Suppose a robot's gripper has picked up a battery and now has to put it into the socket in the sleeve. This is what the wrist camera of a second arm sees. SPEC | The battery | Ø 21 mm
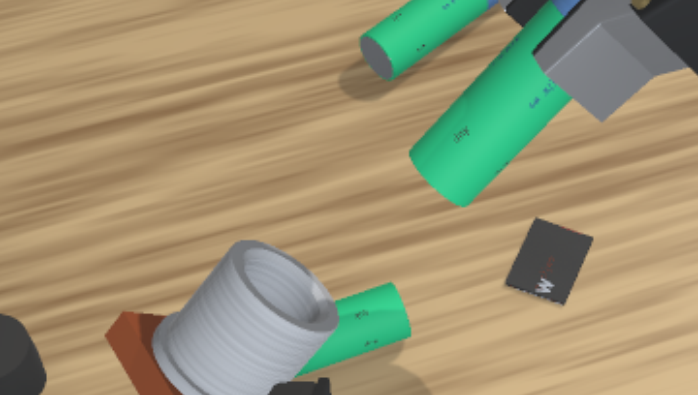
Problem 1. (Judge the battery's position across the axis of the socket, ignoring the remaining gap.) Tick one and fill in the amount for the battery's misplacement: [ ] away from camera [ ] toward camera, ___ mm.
Away from camera, 18.2 mm
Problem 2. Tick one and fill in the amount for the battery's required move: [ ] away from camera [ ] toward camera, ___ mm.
Toward camera, 18.2 mm
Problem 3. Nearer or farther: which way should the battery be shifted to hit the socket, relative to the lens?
Nearer
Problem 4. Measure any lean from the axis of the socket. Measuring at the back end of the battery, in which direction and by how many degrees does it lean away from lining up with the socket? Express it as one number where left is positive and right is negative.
-3°
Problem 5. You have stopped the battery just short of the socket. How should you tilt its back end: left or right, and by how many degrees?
Left, 3°
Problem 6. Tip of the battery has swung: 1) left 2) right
1
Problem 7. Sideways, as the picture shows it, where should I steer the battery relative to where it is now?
Further left
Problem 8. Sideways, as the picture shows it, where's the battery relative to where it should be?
Too far right
